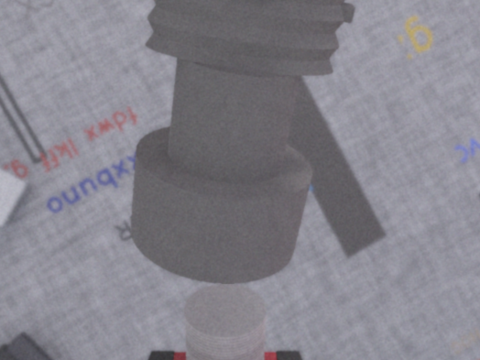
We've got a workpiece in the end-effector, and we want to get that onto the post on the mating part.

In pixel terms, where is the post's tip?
[225, 308]
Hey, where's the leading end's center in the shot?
[213, 235]
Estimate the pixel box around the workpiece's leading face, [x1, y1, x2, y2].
[130, 196, 293, 285]
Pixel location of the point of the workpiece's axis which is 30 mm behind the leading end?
[245, 24]
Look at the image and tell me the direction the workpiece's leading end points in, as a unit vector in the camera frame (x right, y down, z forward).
[-0.14, 0.86, 0.49]
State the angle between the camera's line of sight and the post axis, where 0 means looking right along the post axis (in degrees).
50.4°
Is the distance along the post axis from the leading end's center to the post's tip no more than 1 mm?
no
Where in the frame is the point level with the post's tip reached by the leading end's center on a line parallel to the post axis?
[214, 311]
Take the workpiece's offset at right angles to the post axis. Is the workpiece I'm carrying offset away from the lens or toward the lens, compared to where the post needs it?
It's offset toward the lens.
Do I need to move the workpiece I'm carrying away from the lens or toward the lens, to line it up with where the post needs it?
I need to move it away from the lens.
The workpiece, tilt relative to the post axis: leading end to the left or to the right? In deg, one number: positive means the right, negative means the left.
-8.0
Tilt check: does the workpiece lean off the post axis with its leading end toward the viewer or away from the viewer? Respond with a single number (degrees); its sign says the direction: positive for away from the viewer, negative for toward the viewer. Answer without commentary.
-0.5
